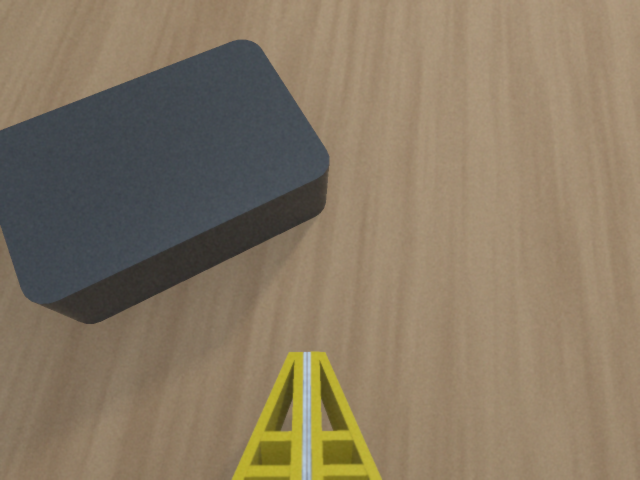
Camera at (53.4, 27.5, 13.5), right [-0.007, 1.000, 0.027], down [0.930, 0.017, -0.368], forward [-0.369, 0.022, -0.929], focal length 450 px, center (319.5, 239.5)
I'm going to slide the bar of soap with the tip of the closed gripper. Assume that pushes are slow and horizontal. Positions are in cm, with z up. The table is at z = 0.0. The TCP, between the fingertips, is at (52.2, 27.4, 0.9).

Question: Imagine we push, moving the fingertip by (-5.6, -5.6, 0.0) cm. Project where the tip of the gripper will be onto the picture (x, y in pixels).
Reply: (130, 181)

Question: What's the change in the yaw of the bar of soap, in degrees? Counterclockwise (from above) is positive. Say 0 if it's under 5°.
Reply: -32

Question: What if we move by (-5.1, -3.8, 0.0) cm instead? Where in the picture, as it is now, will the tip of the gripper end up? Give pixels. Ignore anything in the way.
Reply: (187, 197)
